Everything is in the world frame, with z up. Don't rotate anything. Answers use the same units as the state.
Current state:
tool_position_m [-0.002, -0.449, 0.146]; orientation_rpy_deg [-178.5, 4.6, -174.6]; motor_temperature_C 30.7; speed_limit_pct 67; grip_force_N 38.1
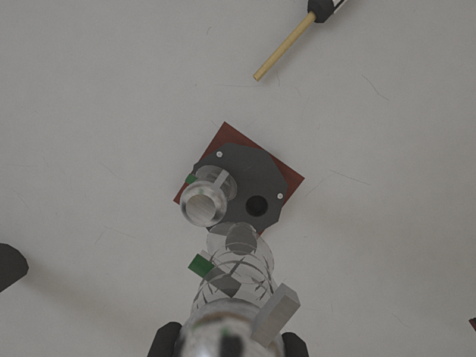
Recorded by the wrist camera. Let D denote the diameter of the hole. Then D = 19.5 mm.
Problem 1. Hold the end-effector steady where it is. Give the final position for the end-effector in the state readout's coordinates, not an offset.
[-0.002, -0.449, 0.146]
